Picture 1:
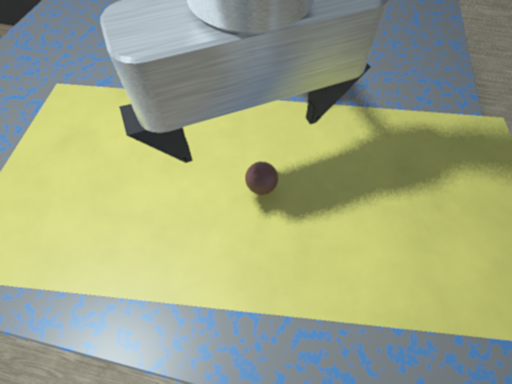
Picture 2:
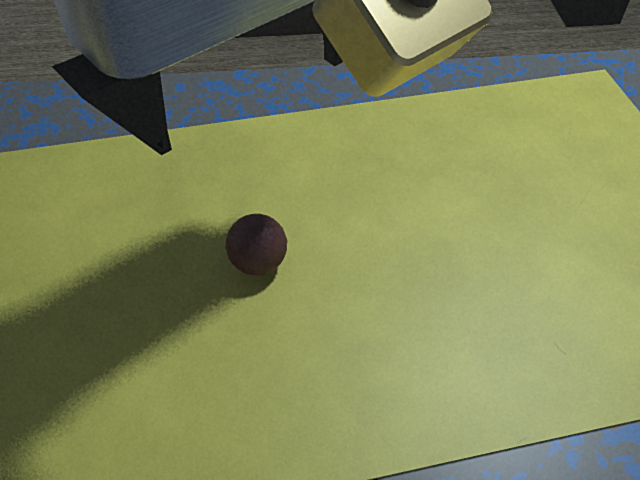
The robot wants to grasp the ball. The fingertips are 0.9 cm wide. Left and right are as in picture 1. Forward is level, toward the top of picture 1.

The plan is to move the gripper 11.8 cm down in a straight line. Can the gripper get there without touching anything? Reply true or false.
false
